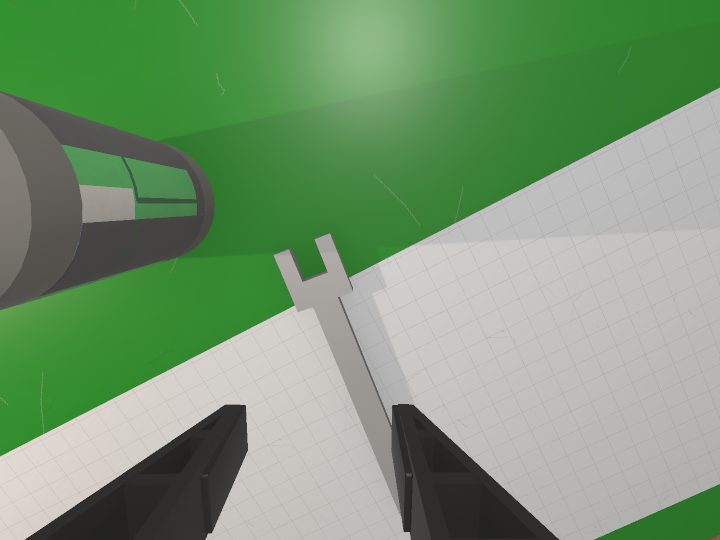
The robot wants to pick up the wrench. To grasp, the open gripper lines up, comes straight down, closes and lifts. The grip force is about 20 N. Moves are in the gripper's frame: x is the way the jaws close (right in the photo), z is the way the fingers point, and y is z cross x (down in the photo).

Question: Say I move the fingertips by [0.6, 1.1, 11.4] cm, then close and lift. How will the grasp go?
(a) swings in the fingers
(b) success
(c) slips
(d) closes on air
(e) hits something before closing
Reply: b
